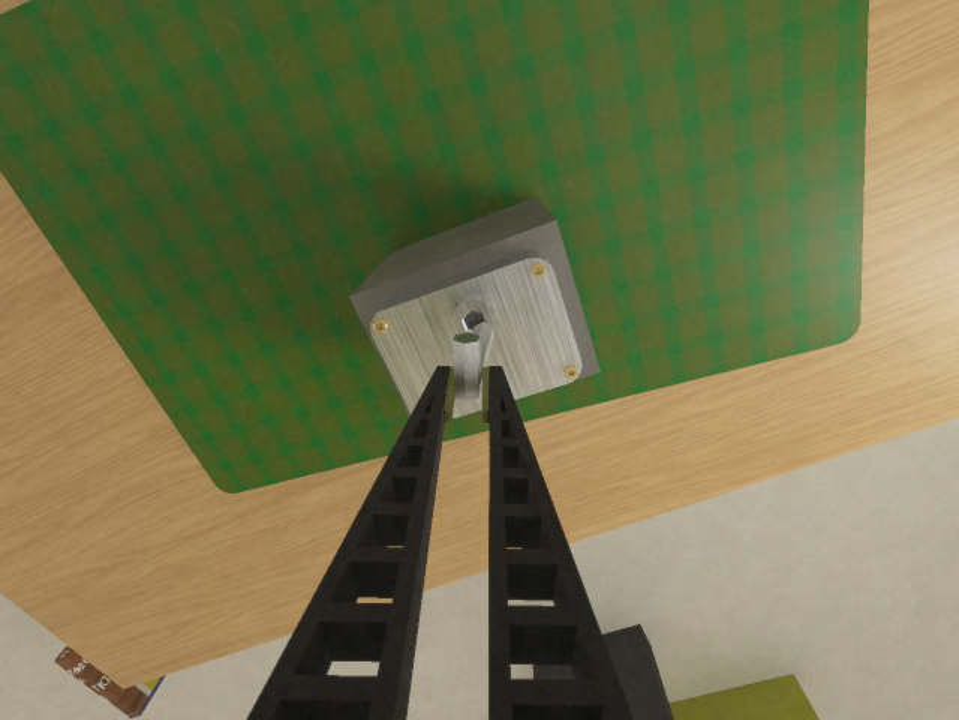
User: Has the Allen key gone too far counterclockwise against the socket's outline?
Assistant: No
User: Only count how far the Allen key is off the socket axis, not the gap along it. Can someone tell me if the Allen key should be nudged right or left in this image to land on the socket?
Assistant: It should be nudged left.
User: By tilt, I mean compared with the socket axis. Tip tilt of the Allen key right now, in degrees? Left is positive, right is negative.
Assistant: -6°
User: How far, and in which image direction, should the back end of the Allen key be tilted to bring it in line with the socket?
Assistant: 6° to the right
